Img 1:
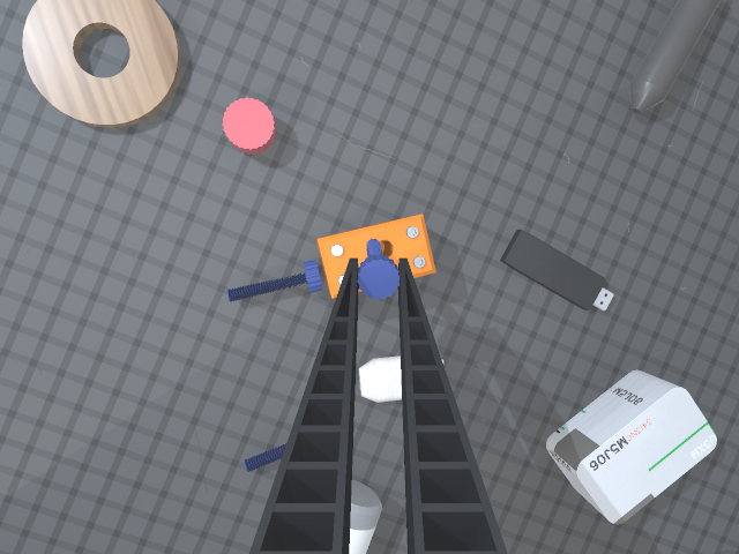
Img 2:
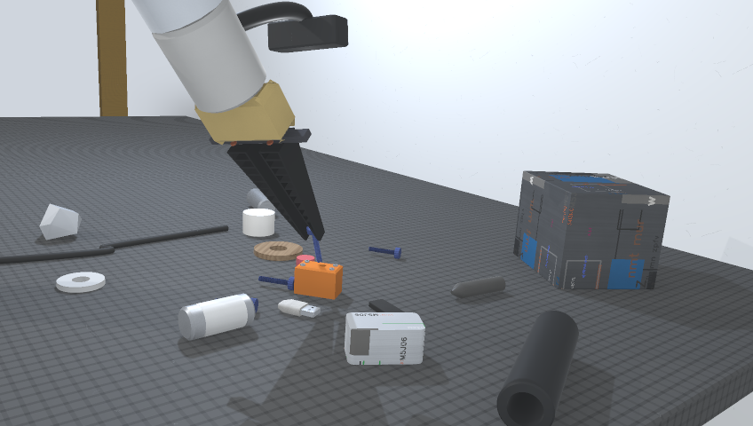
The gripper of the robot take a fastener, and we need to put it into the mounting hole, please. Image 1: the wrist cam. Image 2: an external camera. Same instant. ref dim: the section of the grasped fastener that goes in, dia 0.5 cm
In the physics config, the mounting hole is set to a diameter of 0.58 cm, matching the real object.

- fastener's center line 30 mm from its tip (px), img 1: (378, 274)
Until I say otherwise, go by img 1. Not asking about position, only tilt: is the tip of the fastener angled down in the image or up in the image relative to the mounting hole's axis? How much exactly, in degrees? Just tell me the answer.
up, 15 degrees
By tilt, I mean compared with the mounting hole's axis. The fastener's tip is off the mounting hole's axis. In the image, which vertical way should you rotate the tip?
Down
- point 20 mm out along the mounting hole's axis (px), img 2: (323, 243)
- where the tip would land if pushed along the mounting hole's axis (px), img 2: (319, 264)
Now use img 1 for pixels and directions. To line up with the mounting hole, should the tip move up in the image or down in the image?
down
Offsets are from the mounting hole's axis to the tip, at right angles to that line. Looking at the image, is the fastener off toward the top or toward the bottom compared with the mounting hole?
It's off toward the top of the image.
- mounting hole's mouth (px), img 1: (385, 248)
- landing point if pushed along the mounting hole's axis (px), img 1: (372, 245)
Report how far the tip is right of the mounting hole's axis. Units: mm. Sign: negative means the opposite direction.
-4.4
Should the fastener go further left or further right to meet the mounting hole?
right
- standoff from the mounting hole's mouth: 2.6 mm
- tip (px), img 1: (373, 245)
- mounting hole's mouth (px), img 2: (322, 265)
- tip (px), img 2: (319, 261)
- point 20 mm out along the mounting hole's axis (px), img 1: (394, 250)
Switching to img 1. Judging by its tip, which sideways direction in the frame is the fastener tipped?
Right
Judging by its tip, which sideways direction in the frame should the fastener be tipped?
Left
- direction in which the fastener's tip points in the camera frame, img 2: [0.13, 0.90, 0.42]
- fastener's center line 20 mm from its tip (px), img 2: (315, 241)
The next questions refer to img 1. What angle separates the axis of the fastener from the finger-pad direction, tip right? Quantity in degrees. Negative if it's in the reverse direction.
-3
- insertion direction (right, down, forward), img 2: [-0.06, 0.97, 0.24]
